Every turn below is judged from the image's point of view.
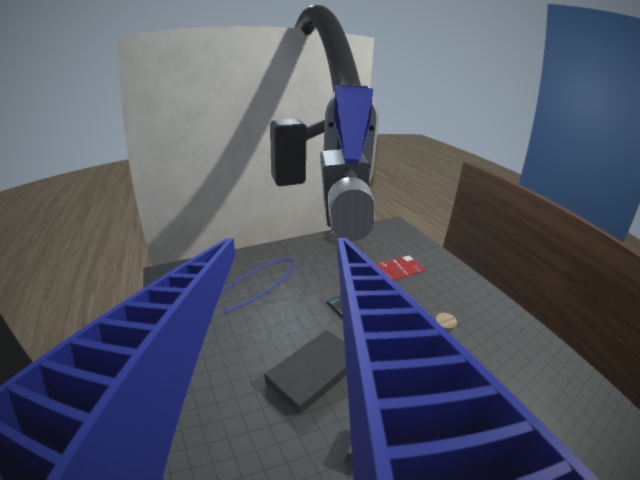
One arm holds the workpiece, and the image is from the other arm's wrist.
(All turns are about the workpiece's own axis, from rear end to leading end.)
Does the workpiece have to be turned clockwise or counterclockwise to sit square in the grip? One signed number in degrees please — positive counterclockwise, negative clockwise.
-7
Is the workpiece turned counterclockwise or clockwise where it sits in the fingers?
counterclockwise
